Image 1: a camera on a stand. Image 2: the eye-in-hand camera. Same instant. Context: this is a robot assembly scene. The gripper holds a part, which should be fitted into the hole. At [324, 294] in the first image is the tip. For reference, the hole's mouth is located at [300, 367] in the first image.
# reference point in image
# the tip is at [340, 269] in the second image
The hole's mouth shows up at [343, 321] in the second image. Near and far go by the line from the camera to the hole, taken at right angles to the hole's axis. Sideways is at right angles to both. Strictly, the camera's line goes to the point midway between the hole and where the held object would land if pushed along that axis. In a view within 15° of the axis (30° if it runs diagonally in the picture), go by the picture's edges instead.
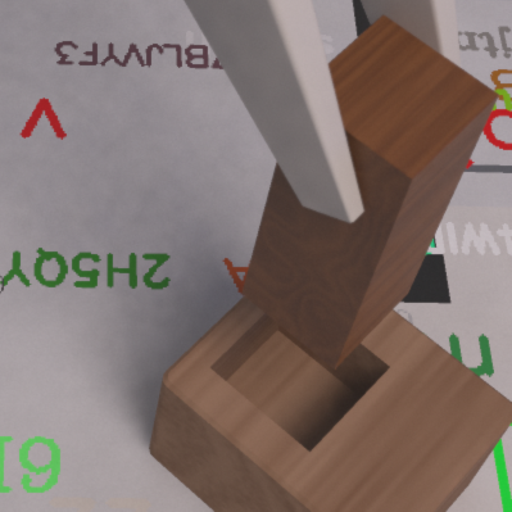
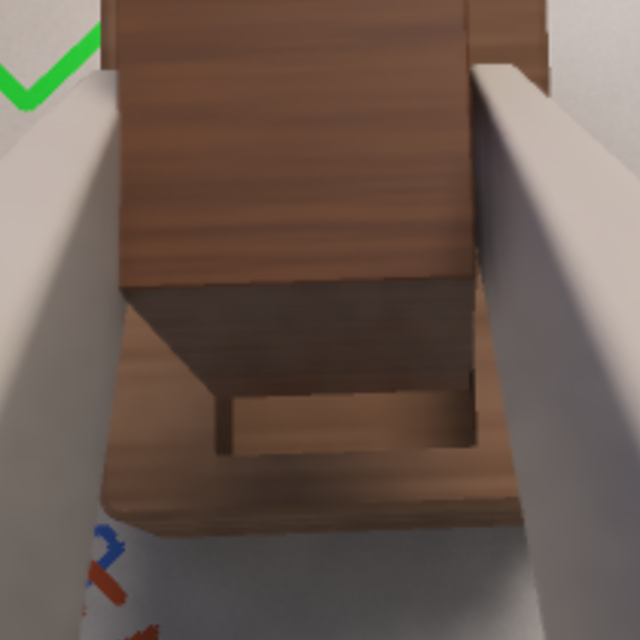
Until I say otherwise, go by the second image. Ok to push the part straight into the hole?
Yes. It's lined up and straight, so slide it straight in.
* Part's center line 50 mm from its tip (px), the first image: [373, 160]
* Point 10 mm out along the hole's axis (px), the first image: [307, 347]
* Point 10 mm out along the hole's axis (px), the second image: [339, 309]
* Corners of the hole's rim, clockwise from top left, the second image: [213, 199], [468, 190], [477, 446], [215, 456]
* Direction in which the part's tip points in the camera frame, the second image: [-0.02, 0.24, 0.97]
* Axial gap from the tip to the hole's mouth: 36 mm
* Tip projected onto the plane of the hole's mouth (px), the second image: [355, 320]
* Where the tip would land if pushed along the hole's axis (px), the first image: [296, 371]
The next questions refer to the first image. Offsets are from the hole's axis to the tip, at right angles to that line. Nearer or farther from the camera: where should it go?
farther
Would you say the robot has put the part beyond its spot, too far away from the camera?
No
